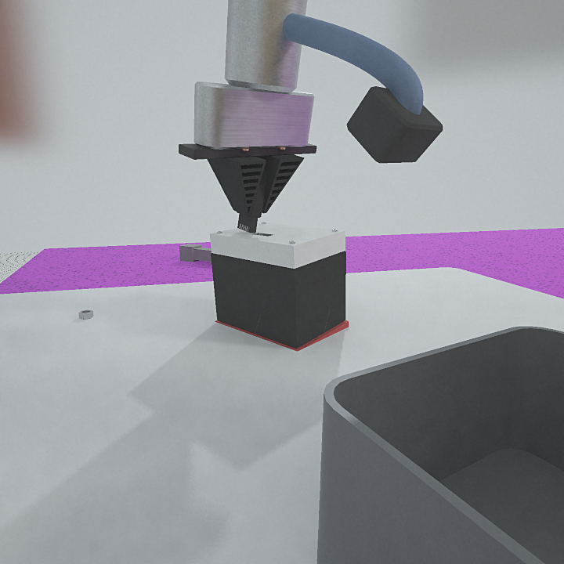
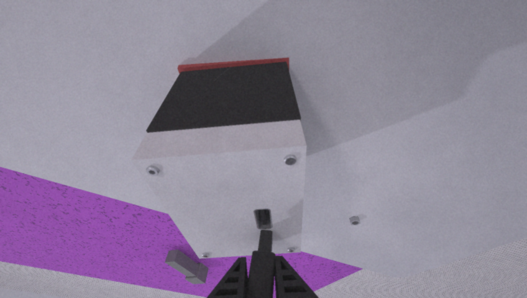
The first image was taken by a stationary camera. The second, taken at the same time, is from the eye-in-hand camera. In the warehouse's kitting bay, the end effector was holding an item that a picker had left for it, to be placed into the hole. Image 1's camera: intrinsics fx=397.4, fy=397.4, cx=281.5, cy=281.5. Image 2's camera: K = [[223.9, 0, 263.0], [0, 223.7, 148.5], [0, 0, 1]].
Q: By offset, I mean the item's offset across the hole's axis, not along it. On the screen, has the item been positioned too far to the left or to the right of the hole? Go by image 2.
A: It has been positioned too far to the right.
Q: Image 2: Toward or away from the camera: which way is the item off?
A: Away from the camera
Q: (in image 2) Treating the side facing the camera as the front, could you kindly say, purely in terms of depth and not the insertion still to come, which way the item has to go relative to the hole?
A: Toward the front
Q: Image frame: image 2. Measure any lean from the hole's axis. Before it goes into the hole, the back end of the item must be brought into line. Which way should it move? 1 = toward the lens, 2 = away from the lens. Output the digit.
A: 2
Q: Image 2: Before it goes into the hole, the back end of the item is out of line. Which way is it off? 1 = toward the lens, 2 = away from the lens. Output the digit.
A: 1
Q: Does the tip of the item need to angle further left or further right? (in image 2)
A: Further left
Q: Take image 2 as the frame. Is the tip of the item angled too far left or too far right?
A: Too far right
